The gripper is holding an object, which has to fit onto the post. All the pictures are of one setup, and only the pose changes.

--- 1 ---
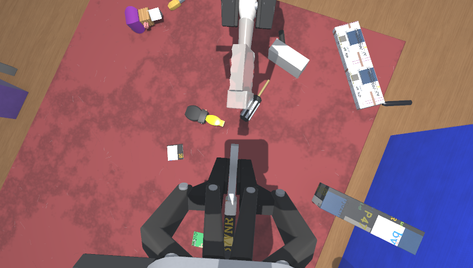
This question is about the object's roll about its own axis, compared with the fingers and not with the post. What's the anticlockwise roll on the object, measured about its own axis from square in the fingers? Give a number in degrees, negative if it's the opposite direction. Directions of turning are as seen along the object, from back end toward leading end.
-20

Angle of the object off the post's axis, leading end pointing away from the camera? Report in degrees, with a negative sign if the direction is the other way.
-2
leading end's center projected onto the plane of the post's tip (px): (237, 147)

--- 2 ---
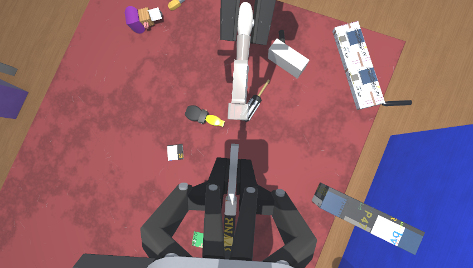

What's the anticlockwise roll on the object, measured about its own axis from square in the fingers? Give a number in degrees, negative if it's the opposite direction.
-15

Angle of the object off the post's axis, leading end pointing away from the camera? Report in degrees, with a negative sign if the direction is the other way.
0
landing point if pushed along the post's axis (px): (236, 144)

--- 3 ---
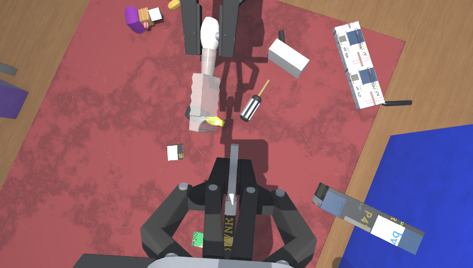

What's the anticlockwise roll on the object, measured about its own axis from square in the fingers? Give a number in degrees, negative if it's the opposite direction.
-27

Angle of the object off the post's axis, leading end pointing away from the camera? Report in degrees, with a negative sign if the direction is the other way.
+1
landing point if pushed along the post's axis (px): (202, 142)

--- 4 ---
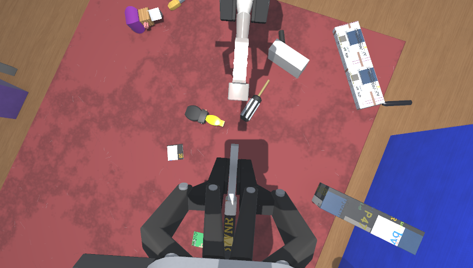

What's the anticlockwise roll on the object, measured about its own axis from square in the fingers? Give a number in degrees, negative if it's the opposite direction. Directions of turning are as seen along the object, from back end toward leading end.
0

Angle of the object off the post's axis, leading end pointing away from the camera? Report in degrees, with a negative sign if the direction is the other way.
0
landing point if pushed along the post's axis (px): (234, 144)

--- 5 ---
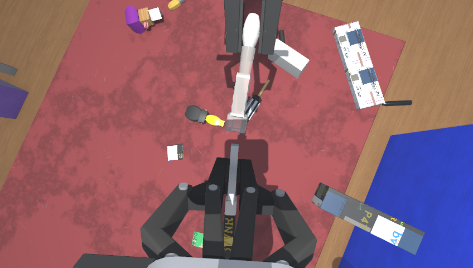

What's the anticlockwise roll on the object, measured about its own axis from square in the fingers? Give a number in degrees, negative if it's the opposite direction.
0

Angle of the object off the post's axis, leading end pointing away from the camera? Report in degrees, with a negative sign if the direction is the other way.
+4
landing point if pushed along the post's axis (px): (234, 144)

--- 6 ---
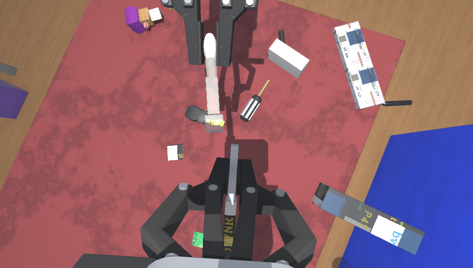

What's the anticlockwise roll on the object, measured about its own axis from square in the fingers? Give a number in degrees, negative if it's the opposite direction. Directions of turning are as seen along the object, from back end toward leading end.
+8

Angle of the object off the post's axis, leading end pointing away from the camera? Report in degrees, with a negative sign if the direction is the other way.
-14
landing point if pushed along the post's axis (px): (214, 141)

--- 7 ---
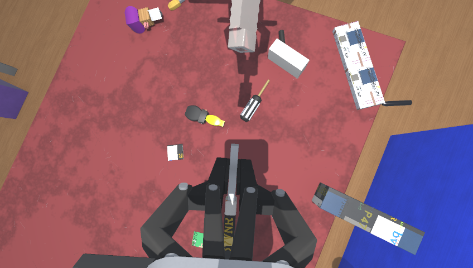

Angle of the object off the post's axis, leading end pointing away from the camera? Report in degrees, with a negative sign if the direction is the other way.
+1
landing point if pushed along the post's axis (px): (235, 143)

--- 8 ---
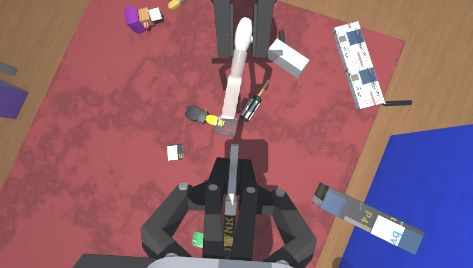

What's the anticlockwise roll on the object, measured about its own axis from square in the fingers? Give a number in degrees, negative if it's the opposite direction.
0

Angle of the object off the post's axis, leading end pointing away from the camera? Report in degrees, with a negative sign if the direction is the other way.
+2
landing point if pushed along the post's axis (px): (224, 144)
